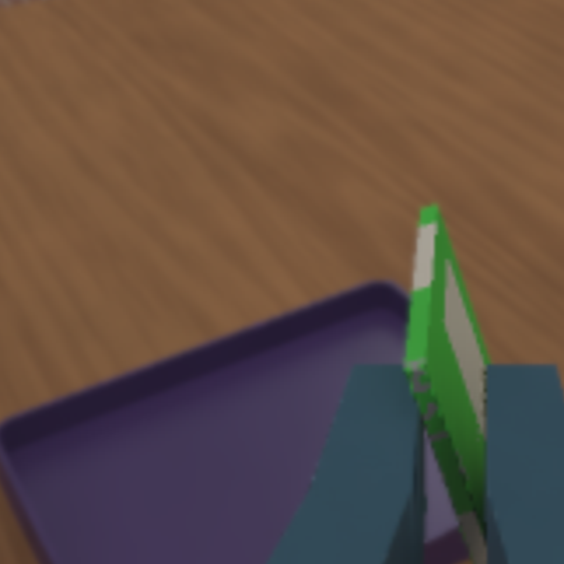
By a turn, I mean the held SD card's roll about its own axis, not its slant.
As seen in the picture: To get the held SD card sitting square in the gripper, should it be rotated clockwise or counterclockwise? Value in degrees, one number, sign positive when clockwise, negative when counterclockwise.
15.9
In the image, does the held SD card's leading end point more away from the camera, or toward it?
Away
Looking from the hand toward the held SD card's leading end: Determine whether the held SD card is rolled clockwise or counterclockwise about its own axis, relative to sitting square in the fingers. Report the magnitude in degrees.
Counterclockwise, 15.9°
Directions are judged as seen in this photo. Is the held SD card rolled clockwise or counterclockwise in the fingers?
Counterclockwise
